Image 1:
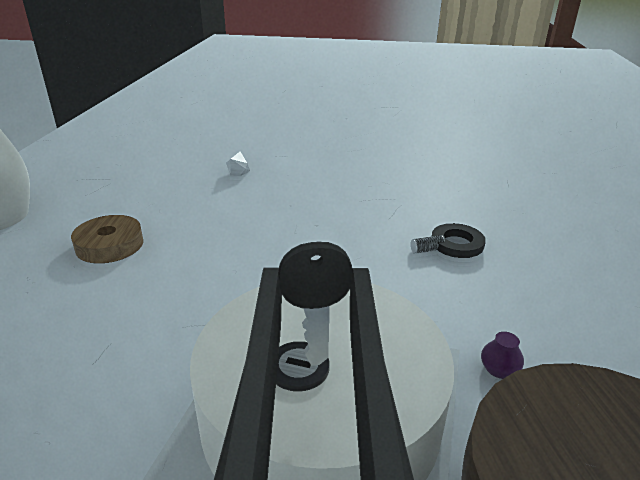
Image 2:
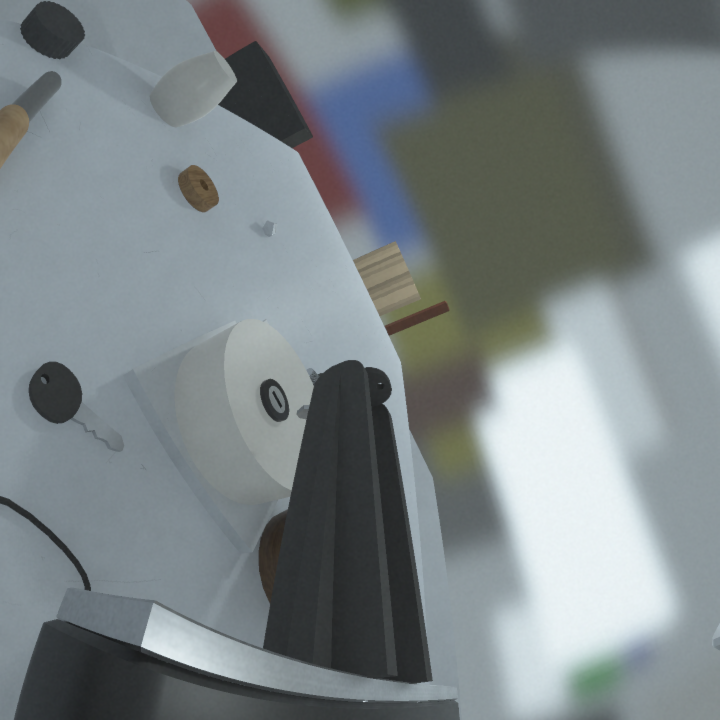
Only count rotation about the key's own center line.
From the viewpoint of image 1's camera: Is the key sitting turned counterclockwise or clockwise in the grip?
Counterclockwise

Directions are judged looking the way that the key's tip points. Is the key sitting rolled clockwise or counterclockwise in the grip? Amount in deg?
Counterclockwise, 8 deg

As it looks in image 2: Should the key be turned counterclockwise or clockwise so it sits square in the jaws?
Clockwise
